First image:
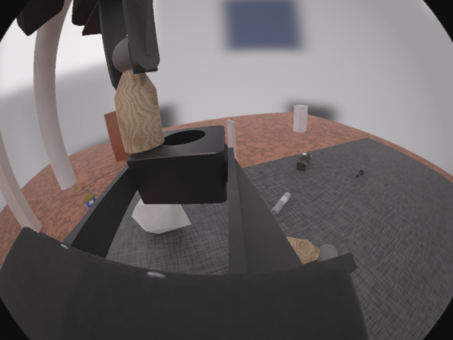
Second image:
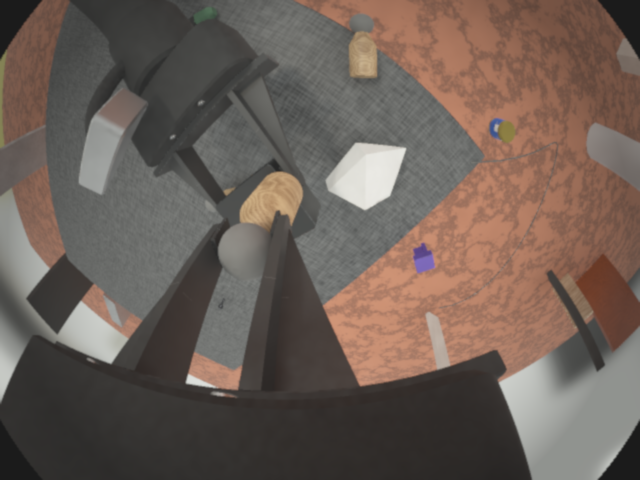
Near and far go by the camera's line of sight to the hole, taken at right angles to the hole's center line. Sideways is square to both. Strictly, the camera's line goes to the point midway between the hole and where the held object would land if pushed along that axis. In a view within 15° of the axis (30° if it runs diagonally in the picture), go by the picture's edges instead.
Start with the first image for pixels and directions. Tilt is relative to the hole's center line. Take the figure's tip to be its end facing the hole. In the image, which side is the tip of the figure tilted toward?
Left
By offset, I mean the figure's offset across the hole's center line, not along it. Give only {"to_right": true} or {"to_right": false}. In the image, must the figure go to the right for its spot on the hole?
{"to_right": true}
